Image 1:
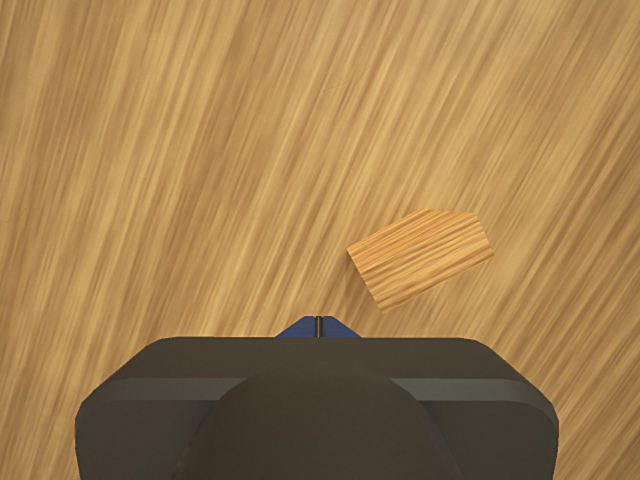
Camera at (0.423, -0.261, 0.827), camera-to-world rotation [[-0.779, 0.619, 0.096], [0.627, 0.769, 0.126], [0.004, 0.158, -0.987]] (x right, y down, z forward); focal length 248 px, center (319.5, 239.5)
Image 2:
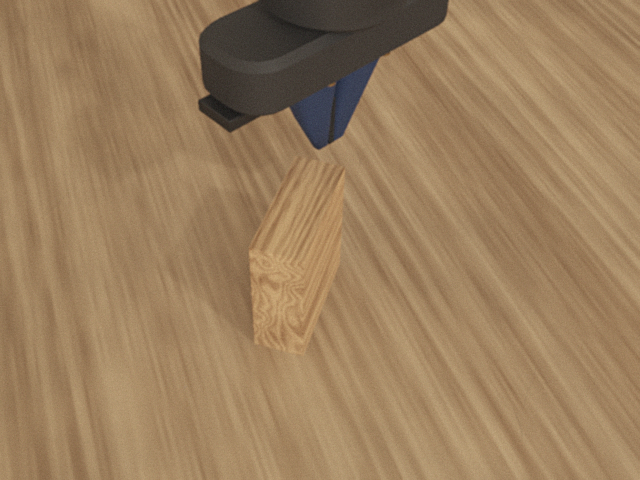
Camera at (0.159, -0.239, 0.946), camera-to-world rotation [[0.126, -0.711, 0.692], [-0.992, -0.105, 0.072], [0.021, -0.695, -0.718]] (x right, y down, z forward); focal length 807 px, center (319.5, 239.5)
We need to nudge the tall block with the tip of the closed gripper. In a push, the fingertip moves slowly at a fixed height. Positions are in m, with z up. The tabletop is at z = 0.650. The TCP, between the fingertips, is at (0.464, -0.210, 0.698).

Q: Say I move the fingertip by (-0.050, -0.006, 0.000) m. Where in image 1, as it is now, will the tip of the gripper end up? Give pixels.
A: (384, 257)

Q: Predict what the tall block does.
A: It slides, and turns clockwise by about 5° (seen from above).

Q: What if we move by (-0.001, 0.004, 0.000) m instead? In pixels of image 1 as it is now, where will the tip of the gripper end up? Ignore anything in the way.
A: (323, 323)

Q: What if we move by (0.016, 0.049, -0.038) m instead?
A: (343, 355)

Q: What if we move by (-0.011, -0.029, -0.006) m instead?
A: (300, 265)

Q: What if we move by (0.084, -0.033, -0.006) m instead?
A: (173, 358)
